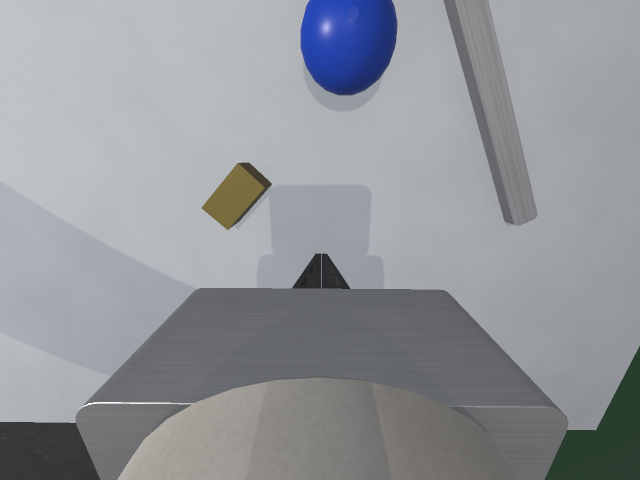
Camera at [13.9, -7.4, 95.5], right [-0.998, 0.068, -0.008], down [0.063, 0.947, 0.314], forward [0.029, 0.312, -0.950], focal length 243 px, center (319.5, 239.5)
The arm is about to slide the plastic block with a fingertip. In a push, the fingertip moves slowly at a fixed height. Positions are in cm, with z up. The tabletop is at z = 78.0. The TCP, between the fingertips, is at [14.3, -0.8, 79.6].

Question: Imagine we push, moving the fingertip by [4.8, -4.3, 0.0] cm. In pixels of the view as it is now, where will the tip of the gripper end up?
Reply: [243, 202]

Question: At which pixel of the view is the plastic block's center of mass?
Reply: [238, 195]

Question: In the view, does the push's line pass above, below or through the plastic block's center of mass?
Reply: Through it

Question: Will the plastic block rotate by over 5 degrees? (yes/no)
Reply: no
